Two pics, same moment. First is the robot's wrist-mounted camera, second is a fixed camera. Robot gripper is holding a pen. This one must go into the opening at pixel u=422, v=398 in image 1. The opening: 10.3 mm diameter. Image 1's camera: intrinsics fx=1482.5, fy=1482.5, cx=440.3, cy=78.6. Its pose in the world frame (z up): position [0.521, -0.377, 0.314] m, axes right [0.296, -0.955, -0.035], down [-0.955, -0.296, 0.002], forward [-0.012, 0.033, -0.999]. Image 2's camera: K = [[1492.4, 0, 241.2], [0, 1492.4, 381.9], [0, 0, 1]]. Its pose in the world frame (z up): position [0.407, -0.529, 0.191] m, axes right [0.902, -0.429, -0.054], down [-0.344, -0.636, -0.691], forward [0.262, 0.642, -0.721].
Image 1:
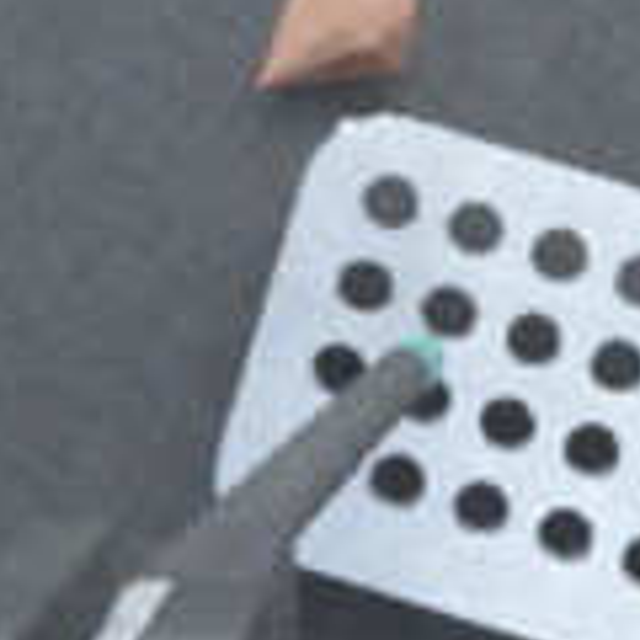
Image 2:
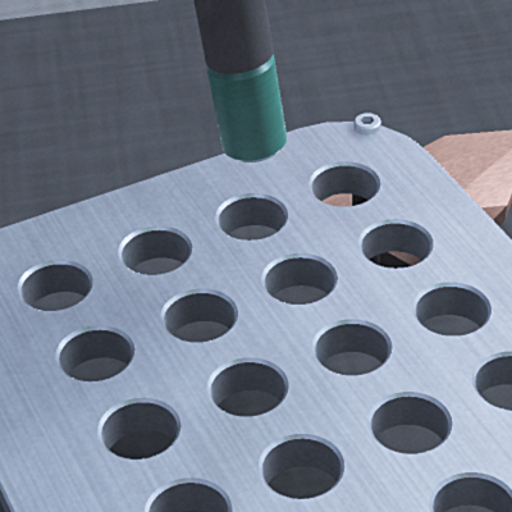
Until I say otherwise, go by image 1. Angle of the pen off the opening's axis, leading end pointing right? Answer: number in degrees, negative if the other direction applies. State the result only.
8

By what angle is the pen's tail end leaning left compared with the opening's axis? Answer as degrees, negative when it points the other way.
8

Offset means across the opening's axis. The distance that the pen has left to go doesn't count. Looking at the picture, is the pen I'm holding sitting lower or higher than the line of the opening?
higher

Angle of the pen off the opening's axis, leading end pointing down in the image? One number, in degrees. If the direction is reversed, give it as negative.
0
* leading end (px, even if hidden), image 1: [419, 357]
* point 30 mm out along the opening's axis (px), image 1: [413, 438]
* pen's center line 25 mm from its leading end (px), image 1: [387, 389]
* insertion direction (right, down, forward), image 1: [0.03, 0.00, 1.00]
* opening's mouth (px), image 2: [199, 315]
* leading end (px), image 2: [255, 148]
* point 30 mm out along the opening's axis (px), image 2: [182, 147]
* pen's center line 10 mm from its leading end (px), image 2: [244, 84]
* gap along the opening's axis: 23.4 mm
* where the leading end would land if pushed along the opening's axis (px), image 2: [263, 276]
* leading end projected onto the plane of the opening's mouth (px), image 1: [426, 333]

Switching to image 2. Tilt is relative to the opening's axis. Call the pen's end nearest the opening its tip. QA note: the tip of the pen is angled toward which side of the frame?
Right
